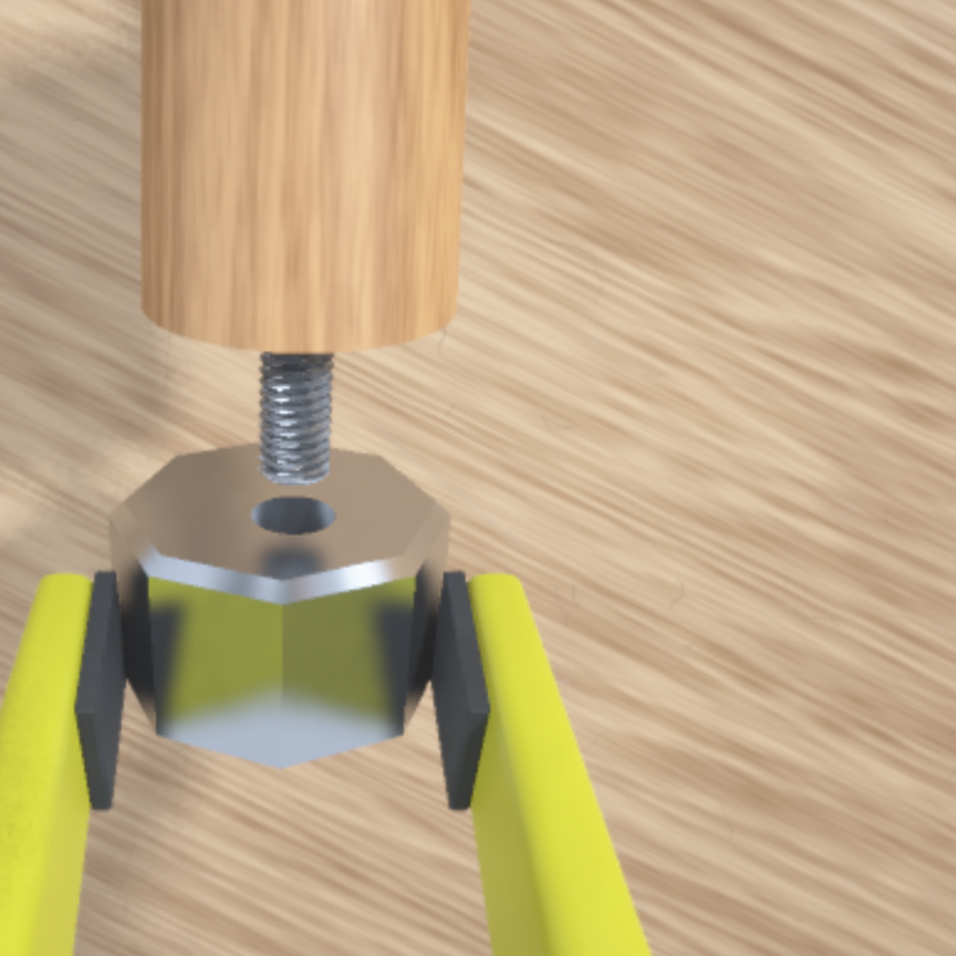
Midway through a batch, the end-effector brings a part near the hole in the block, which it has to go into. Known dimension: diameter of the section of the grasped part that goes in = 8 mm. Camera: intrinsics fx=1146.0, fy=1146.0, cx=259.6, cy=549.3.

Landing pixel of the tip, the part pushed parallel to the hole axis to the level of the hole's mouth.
(293, 515)
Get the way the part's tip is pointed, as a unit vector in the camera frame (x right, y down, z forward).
[-0.01, 0.88, 0.48]
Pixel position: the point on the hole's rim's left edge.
(251, 514)
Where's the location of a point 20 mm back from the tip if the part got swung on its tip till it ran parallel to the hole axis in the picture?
(297, 293)
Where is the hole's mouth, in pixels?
(293, 514)
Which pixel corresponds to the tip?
(294, 471)
